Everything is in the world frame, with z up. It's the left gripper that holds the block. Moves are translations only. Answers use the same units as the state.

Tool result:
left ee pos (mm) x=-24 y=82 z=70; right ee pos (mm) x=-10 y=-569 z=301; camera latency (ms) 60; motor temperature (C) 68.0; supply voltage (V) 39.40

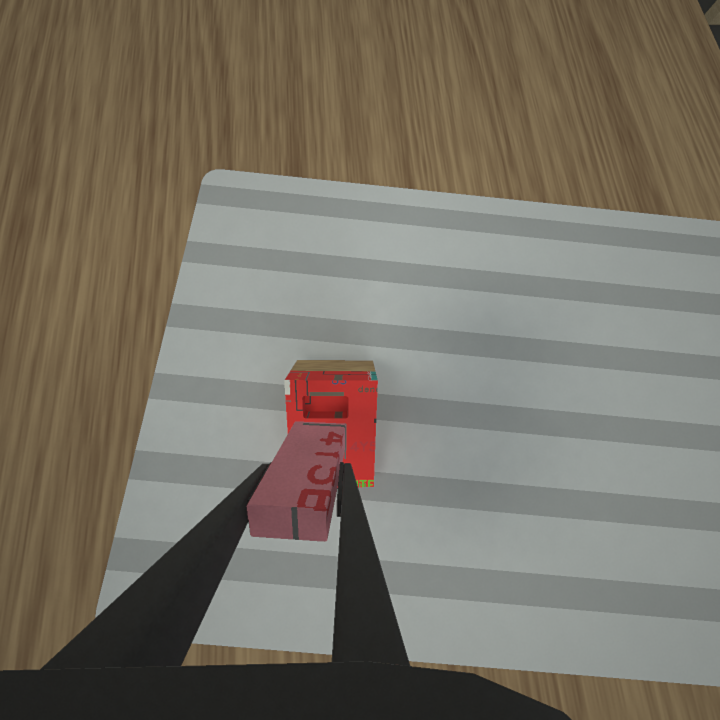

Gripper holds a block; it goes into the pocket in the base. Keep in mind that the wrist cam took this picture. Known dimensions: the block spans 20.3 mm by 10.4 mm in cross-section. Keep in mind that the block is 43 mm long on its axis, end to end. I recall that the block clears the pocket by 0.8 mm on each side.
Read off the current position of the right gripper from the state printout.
x=-10 y=-569 z=301
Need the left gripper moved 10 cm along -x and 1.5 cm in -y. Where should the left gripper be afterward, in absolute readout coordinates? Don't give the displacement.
x=-124 y=67 z=70
